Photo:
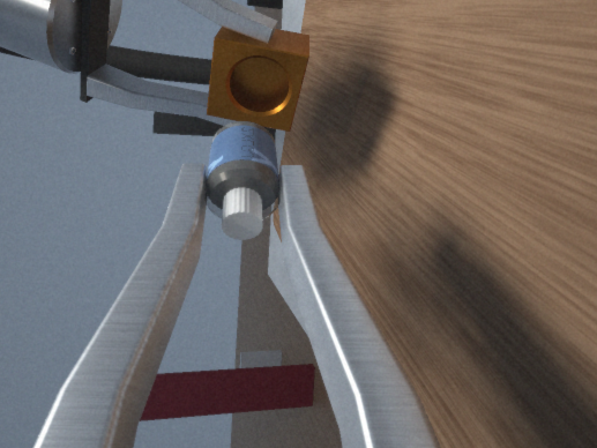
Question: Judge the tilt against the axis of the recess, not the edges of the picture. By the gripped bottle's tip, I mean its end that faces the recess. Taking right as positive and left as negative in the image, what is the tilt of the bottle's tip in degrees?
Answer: -8°
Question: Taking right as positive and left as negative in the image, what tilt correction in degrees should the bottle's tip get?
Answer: 8°
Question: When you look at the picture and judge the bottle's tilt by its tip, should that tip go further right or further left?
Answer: The tip should go further right.
